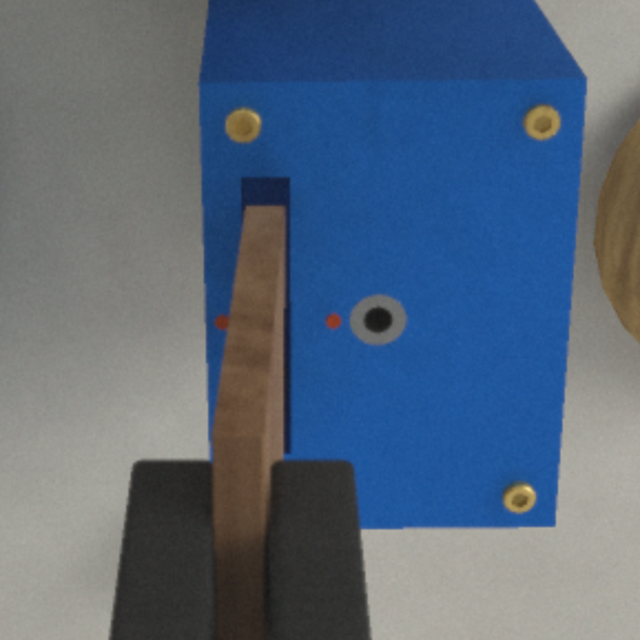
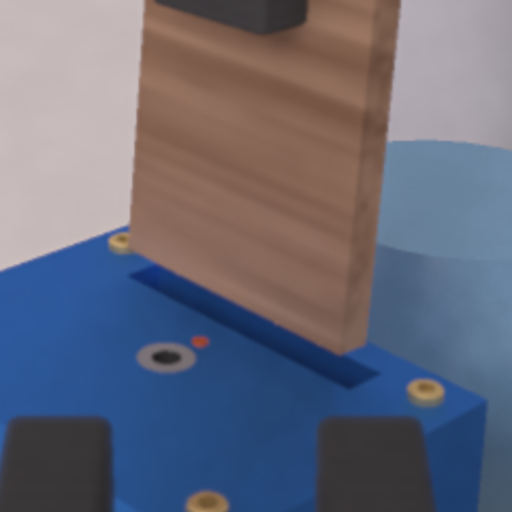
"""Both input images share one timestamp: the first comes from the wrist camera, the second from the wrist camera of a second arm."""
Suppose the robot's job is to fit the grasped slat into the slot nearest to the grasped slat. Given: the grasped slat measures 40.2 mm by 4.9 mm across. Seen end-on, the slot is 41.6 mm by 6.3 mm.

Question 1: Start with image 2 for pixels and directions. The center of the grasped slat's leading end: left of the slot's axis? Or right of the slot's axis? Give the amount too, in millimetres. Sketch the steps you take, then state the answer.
Leading end at [240, 295], slot at [247, 322]
Gap along the axis ≈ 3.2 mm
Pushed straight in, it lands at [239, 316]
Its miss has a component of 8.4 px left
Scale that way ≈ 7.49 px/mm
Offset = 8.4 / 7.49 = 1.1 mm
So: 1.1 mm left

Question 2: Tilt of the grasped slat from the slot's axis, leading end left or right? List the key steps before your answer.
Leading end at [240, 295]
30 mm back along its center line: [258, 81]
If it were straight, that would be at [250, 83]
The difference has a component of 7.9 px right
At about 7.76 px/mm, that's 7.9 / 7.76 = 1.0 mm
Its back end leans asin(1.0 / 30) = 2° that way, so its leading end points left
So: Left

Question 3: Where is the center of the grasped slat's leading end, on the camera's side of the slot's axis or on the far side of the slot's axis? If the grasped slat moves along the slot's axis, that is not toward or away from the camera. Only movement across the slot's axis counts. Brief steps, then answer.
Image 2: leading end at [240, 295], slot at [247, 322]
Image 1: leading end at [265, 345], slot at [267, 321]
Let g be the gap along the axis, d the offset away from image 2's camera, and s the offset to the right in image 2
s ≈ -1.1 mm
In image 2 it looks 3.5 mm out along the axis: 0.89 g + 0.46 d = 3.5
In image 1 it looks -0.3 mm across the axis (right is positive): -0.73 d - 0.69 s = -0.3
Solving: g = 3.2 mm, d = 1.5 mm
So: Far side

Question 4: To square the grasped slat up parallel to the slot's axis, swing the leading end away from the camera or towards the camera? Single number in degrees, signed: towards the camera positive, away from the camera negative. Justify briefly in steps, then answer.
If it were straight, the grasped slat would be seen about 63° from end-on
It's seen about 66° from end-on
Its back end leans 66 - 63 = 3° away from the camera, so its leading end points towards the camera
So: -3
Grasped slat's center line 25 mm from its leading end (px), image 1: [254, 454]
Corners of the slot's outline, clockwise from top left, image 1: [240, 177], [290, 176], [291, 454], [245, 454]
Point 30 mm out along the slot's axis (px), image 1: [268, 449]
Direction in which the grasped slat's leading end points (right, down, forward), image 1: [0.05, -0.35, 0.94]
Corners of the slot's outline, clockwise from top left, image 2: [126, 275], [159, 262], [382, 373], [349, 390]
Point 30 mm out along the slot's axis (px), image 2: [257, 111]
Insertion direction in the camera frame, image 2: [-0.04, 0.96, 0.28]
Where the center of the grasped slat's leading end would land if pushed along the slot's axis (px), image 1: [265, 333]

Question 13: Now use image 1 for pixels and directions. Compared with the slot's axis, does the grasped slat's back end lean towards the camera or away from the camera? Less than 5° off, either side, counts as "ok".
ok

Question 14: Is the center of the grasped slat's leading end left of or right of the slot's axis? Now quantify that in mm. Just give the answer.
0.3 mm left
